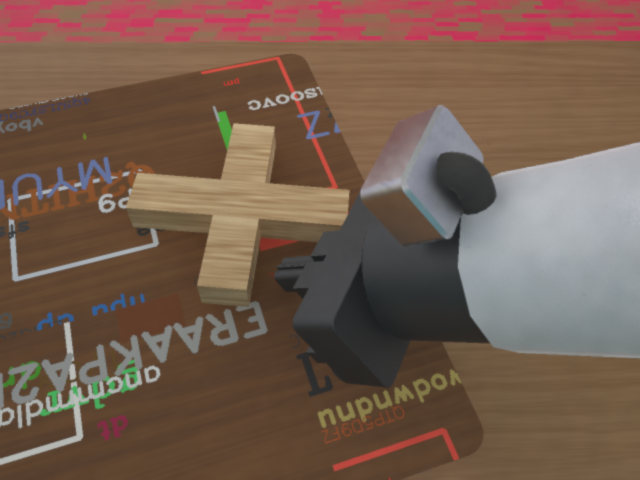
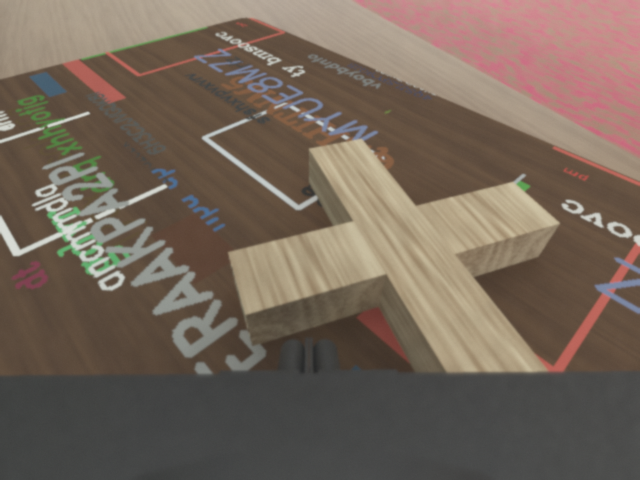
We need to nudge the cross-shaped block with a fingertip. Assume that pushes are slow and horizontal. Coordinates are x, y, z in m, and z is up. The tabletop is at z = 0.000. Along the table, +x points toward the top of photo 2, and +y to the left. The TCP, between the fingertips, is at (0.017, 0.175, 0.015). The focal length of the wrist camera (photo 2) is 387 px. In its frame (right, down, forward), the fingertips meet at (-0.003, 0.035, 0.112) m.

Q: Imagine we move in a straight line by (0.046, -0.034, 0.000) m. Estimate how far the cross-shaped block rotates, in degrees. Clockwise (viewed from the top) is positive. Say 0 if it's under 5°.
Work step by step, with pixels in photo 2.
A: The push goes from (308, 362) to (403, 246).
In photo 2, it goes mostly up.
The center of mass is at (397, 254). Projected to the push's height, it's at (400, 244).
The push's line passes through the center of mass.
Pushing up, through the center of mass, slides it with almost no turn.
Answer: 0

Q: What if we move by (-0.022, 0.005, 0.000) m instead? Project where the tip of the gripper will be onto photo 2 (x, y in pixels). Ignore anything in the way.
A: (288, 443)
